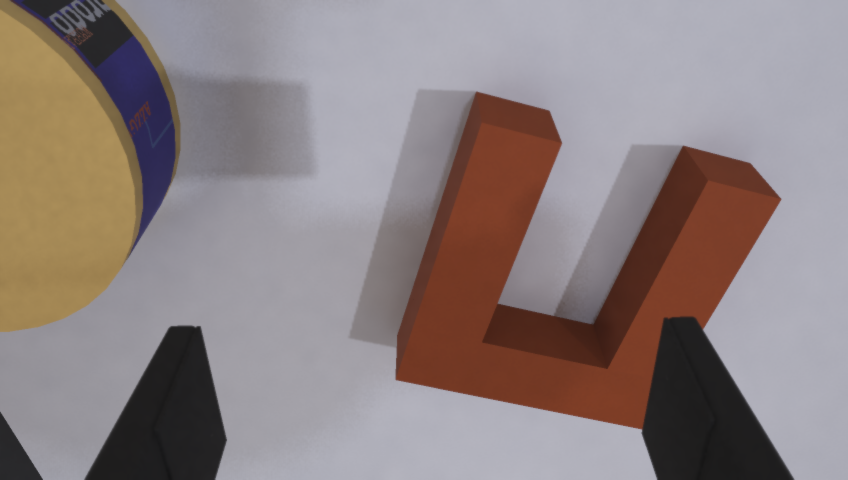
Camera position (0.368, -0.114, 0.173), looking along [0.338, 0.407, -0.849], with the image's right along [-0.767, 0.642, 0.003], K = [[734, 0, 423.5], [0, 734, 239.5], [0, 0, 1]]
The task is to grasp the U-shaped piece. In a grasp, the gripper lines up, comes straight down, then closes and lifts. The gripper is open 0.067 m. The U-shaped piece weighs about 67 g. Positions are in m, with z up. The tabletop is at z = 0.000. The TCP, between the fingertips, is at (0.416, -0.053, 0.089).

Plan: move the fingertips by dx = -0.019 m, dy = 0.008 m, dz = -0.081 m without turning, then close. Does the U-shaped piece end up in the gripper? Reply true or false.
true
